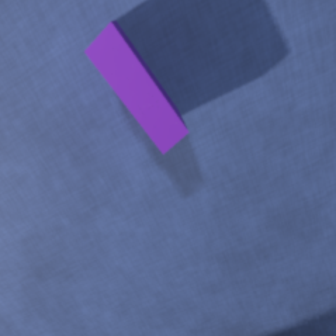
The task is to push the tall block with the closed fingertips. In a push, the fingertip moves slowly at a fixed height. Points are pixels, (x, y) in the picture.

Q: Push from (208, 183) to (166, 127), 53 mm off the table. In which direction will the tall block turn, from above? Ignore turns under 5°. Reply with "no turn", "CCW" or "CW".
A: no turn
